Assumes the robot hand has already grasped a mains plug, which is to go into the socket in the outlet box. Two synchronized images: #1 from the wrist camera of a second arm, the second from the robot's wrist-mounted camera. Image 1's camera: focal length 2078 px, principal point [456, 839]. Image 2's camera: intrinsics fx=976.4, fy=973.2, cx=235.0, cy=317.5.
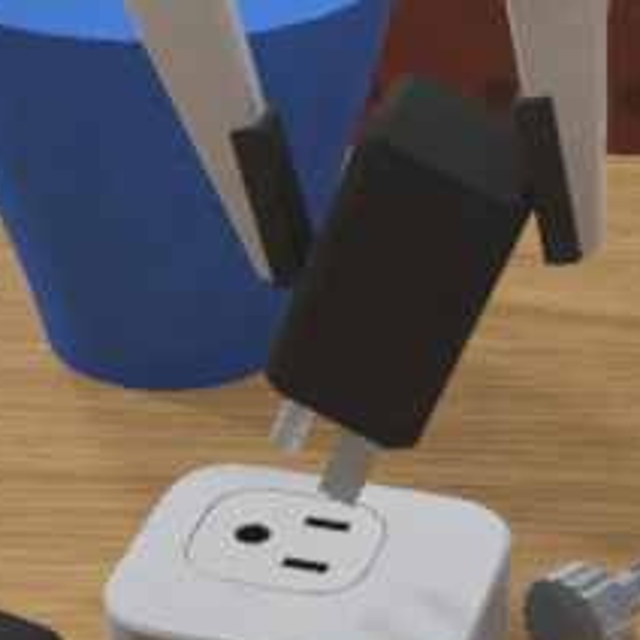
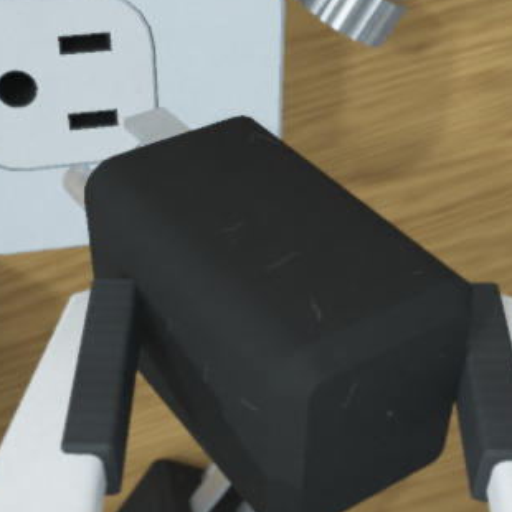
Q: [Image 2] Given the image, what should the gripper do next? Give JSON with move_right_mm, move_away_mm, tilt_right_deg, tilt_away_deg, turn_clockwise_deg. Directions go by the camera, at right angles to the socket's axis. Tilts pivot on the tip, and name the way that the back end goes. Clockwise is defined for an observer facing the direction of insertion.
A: {"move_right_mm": -6.5, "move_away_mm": -4.5, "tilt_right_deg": -22, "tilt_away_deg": -3, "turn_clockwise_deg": 0}
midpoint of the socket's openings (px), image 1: [286, 539]
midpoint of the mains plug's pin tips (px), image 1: [317, 461]
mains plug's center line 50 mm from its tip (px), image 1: [437, 198]
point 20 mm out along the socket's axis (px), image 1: [284, 432]
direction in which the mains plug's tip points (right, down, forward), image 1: [-0.39, 0.62, 0.69]
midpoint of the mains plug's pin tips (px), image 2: [113, 165]
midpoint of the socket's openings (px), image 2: [55, 85]
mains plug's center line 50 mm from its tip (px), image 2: [325, 369]
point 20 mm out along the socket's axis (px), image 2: [64, 150]
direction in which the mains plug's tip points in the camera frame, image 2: [-0.54, -0.55, 0.63]
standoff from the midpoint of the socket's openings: 18.3 mm
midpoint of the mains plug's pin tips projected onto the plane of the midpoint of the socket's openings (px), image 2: [101, 106]
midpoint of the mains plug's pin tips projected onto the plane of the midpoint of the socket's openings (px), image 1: [318, 559]
